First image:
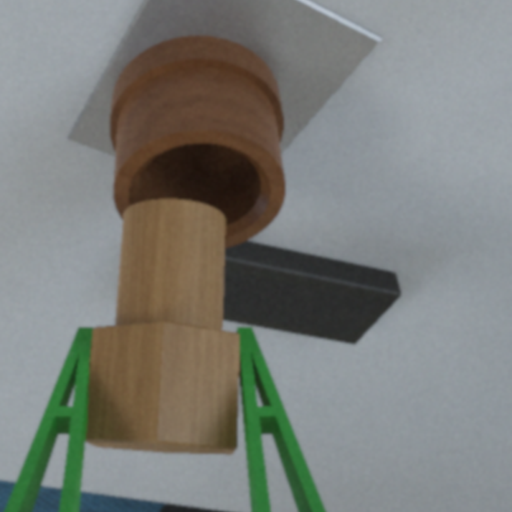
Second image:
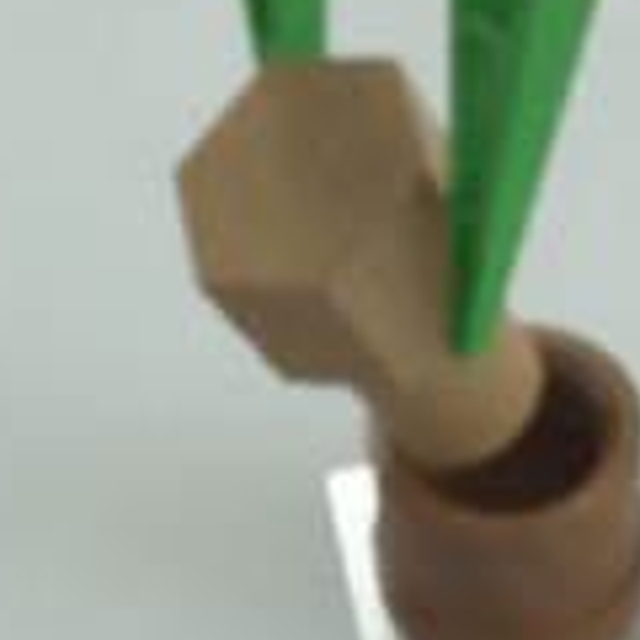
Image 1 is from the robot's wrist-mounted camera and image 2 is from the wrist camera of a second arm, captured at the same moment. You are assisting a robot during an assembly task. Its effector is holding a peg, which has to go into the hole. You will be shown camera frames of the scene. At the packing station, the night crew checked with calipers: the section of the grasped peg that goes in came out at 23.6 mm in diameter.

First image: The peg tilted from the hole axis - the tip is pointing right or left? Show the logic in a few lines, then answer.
Tip at [174, 218]
50 mm back along its center line: [162, 443]
If it were straight, that would be at [176, 417]
The difference has a component of 17.5 px left
At about 5.08 px/mm, that's 17.5 / 5.08 = 3.4 mm
Its back end leans asin(3.4 / 50) = 4° that way, so its tip points right
Answer: Right
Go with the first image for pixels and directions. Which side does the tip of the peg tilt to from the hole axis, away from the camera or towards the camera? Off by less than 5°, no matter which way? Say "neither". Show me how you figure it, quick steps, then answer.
If it were straight, the peg would be seen about 47° from end-on
It's seen about 69° from end-on
Its back end leans 69 - 47 = 22° away from the camera, so its tip points towards the camera
Answer: Towards
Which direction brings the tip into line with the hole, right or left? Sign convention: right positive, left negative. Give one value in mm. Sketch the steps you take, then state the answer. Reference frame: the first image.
Tip at [174, 218], hole at [199, 196]
Gap along the axis ≈ 4.5 mm
Pushed straight in, it lands at [174, 204]
Its miss has a component of 25.5 px left
Scale that way ≈ 4.27 px/mm
Offset = 25.5 / 4.27 = 6.0 mm
Answer: 6.0
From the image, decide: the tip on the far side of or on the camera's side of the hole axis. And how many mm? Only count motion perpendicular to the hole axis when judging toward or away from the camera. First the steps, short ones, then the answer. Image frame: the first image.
The first image: tip at [174, 218], hole at [199, 196]
The second image: tip at [461, 390], hole at [504, 425]
Let g be the gap along the axis, d the offset away from the first image's camera, and s the offset to the right in the first image
s ≈ -6.0 mm
In the first image it looks 4.9 mm out along the axis: 0.72 g + 0.7 d + 0.02 s = 4.9
In the second image it looks 5.3 mm out along the axis: 0.67 g - 0.47 d - 0.57 s = 5.3
Solving: g = 4.6 mm, d = 2.5 mm
Answer: Far side, 2.5 mm
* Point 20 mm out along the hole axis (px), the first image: [202, 263]
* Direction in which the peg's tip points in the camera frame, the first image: [0.05, -0.94, 0.34]
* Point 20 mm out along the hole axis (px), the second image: [498, 322]
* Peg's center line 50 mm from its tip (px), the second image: [299, 175]
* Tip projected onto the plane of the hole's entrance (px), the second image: [463, 412]
